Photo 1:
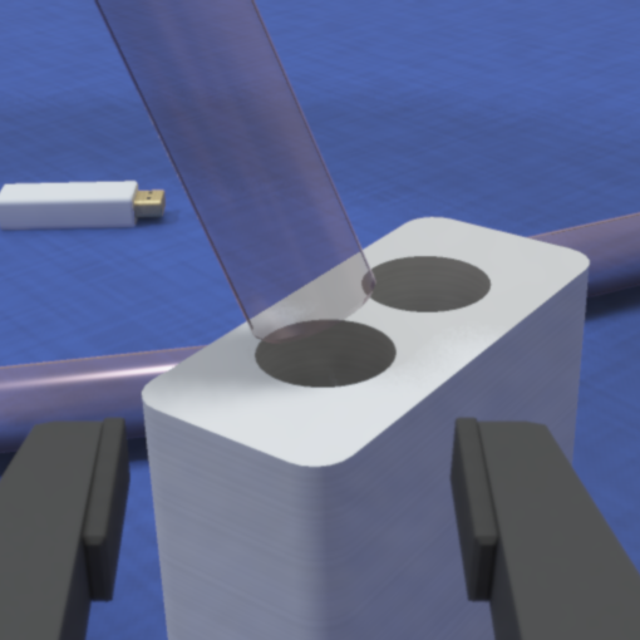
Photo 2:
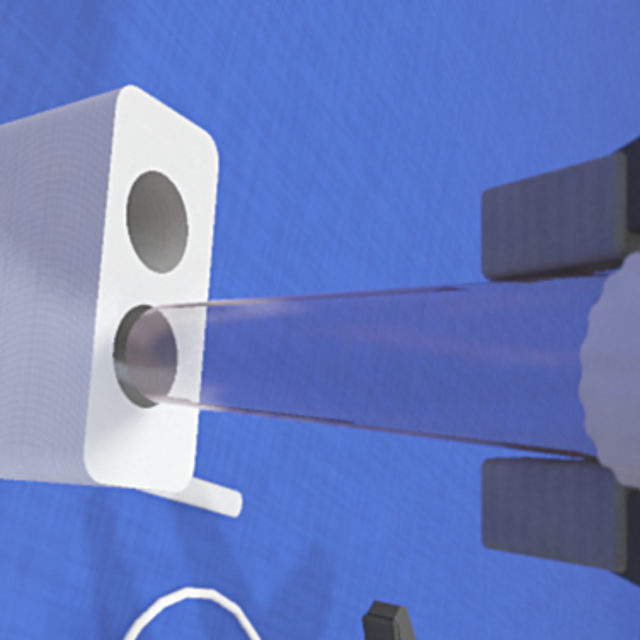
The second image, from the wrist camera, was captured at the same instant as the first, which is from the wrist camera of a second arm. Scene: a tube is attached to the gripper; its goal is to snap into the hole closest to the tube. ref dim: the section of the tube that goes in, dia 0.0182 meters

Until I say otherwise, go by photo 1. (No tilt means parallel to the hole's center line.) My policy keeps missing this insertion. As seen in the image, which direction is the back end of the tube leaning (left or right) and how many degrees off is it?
Left, 22 degrees
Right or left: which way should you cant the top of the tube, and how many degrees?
Right, 22 degrees
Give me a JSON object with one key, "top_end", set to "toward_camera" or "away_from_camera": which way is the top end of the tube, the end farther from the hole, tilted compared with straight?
{"top_end": "away_from_camera"}
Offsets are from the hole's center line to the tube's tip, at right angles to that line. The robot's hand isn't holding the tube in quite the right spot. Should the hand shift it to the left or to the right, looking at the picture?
It should shift it to the right.
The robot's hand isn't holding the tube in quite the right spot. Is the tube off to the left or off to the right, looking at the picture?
It's off to the left.
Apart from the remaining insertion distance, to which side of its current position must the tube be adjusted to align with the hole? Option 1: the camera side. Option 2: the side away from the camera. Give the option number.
1
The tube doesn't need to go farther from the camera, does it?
No, it doesn't.
